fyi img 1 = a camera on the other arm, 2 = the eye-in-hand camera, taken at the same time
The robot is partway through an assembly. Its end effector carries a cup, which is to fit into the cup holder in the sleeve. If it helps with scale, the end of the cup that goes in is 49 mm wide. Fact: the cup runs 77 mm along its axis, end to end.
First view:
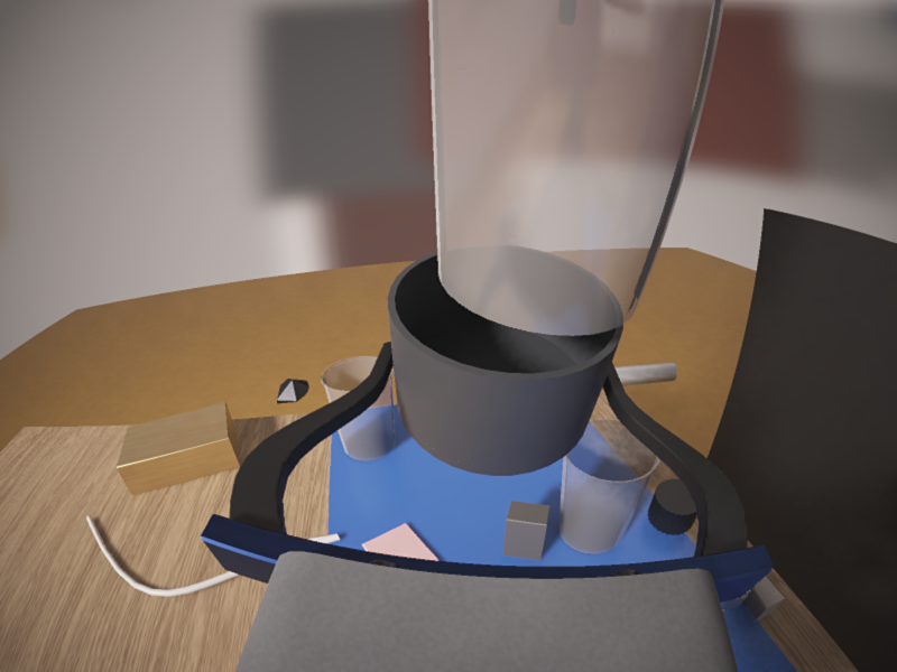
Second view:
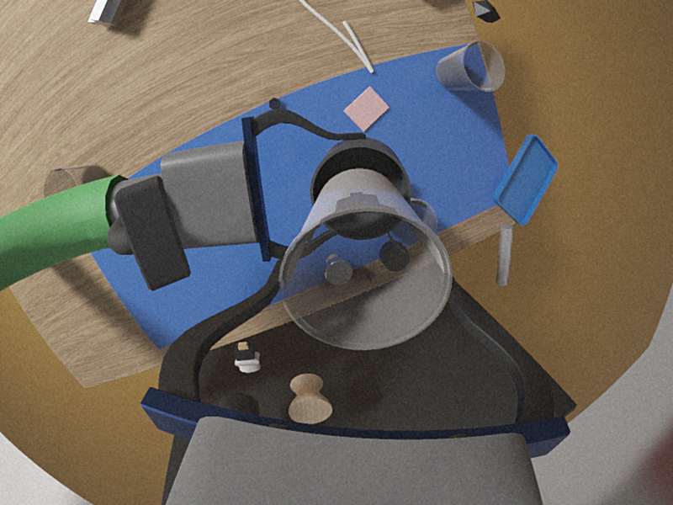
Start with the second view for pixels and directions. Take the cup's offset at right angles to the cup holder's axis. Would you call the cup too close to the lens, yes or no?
No
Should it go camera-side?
Yes.
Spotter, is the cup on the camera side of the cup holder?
No
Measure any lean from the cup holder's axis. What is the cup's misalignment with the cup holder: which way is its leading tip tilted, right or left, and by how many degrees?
Left, 3 degrees
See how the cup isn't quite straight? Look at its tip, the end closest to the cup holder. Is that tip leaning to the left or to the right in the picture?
Left
